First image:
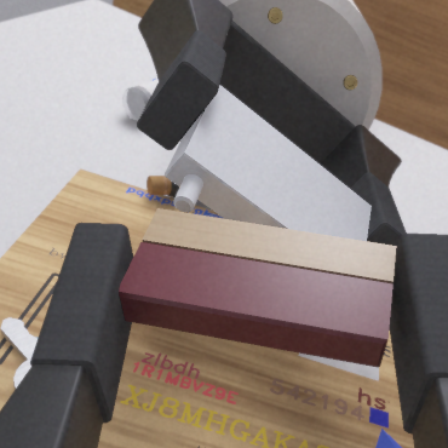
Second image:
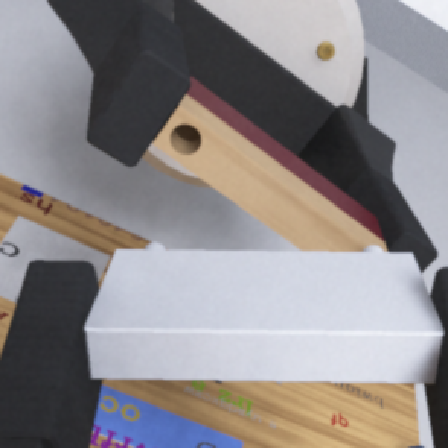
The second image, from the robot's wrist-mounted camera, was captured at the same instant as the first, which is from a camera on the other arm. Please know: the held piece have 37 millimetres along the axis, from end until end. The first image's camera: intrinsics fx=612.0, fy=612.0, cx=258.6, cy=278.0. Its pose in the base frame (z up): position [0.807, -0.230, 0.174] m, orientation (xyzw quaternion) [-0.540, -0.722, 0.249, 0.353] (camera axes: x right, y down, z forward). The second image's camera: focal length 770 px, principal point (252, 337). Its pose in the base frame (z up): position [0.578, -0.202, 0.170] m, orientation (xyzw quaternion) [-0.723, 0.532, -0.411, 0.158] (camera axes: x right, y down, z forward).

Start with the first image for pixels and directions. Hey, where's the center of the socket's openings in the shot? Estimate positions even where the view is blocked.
(273, 241)
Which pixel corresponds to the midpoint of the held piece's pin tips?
(258, 258)
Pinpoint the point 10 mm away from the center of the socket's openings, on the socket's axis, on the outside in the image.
(281, 210)
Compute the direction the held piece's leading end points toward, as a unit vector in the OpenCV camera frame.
[-0.21, 0.73, -0.65]
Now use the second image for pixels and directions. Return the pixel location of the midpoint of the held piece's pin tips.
(263, 253)
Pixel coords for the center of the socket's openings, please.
(276, 205)
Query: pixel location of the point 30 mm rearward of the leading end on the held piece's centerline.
(263, 332)
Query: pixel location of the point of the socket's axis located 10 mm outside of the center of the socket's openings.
(276, 226)
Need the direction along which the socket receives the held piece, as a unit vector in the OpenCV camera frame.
[0.02, -0.51, 0.86]
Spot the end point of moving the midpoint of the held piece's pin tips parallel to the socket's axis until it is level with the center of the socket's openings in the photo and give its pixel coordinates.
(263, 248)
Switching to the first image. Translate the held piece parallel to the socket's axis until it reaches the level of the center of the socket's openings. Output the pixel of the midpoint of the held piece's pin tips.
(256, 266)
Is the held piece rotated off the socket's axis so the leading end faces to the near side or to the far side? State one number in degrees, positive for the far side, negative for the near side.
0
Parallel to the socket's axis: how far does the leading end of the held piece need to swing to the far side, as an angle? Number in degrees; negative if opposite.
0
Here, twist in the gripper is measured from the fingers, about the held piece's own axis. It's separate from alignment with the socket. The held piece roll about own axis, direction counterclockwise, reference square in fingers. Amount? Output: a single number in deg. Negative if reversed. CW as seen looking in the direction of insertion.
0
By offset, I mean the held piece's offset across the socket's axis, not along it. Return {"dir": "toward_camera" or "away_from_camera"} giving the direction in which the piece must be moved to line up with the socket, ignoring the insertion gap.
{"dir": "toward_camera"}
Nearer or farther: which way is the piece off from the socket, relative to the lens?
Farther
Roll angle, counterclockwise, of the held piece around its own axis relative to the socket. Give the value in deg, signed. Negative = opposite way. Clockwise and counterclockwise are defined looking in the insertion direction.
37
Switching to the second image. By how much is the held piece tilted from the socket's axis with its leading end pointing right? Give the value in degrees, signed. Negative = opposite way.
0
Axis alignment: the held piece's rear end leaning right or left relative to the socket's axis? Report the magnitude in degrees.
0°
